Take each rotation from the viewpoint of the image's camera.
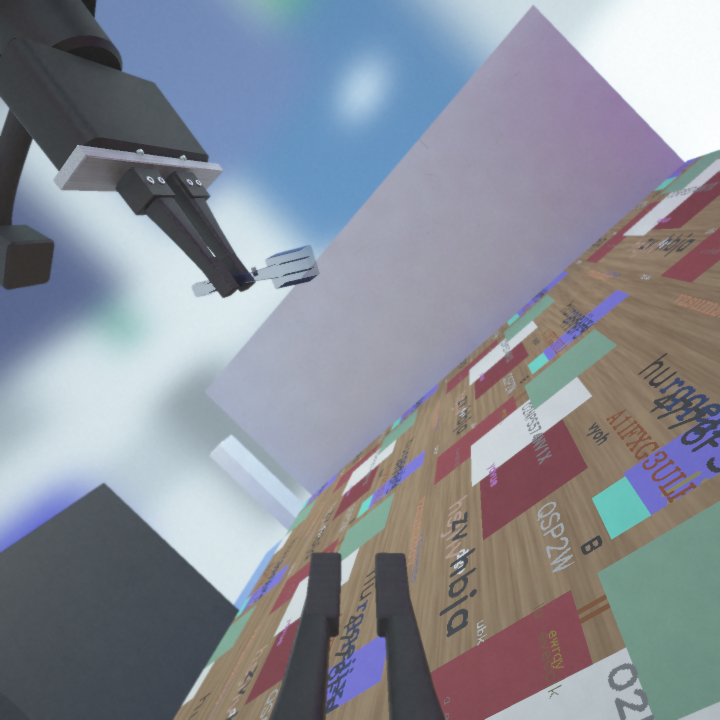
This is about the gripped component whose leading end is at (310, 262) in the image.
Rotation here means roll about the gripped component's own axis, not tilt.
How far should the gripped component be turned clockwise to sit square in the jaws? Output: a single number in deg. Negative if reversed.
7
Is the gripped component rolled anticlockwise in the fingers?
Yes
